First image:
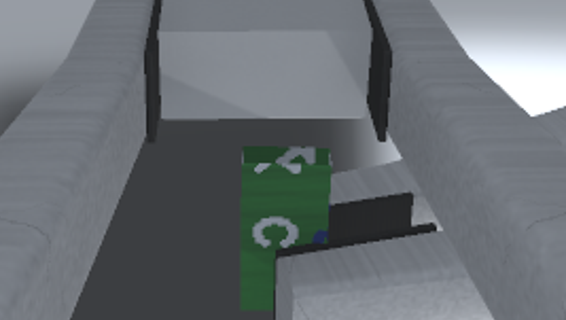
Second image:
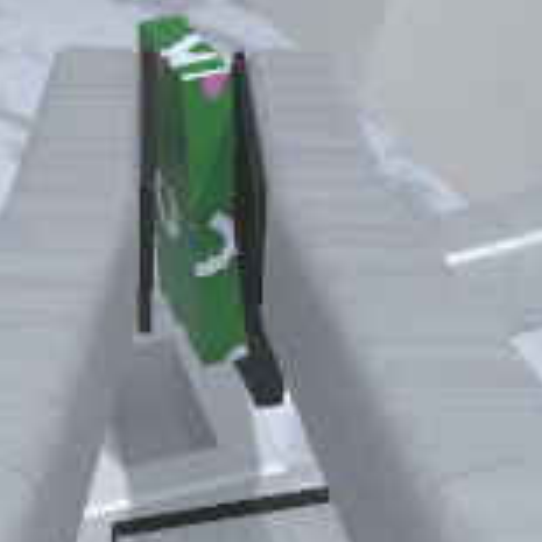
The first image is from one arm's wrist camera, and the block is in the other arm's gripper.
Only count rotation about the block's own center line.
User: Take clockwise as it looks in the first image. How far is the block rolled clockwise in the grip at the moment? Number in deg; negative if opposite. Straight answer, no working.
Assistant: 17.1
